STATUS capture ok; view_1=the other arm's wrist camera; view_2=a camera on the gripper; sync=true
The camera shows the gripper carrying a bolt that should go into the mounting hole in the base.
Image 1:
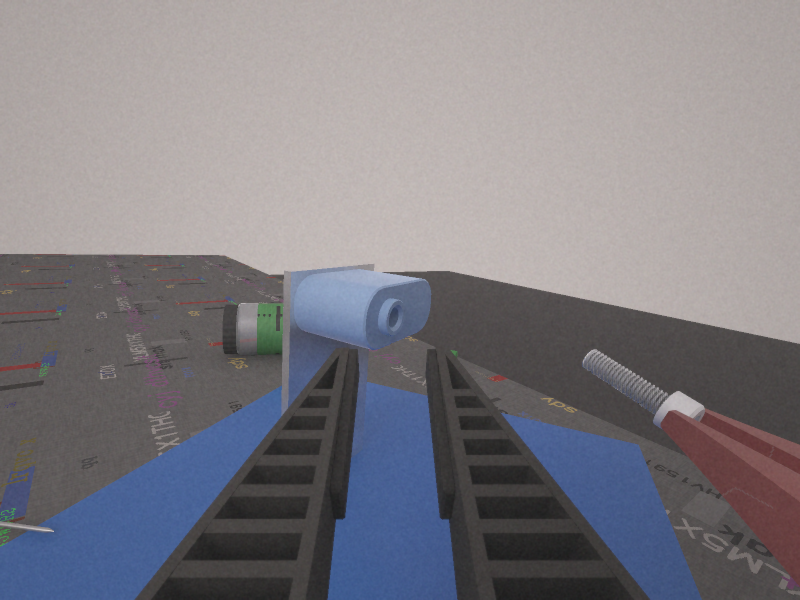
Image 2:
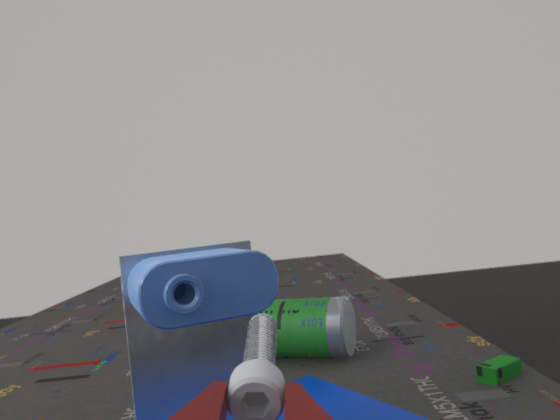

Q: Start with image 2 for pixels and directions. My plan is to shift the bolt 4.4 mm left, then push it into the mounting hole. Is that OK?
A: Not yet. Tilt the bolt's rear end 23° right and 18° up in the image, pivoting on its tip. Then make that move, and slide it straight in.
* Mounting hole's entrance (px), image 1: x=396, y=318
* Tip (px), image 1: x=589, y=358
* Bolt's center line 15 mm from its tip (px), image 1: x=629, y=383
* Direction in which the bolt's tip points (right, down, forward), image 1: [-0.51, -0.45, 0.73]
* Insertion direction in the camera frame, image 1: [-0.85, -0.17, 0.50]
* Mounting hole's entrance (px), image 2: x=185, y=294
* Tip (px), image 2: x=262, y=325
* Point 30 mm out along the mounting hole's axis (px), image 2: x=203, y=304
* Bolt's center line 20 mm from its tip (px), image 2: x=258, y=366
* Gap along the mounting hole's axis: 77.3 mm
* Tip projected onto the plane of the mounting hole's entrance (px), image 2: x=195, y=293
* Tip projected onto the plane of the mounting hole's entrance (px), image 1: x=400, y=317

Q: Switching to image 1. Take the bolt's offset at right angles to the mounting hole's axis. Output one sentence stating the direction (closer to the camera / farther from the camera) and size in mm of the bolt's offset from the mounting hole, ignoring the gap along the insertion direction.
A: The bolt is 4.3 mm farther from the camera.

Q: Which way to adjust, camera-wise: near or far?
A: Near.
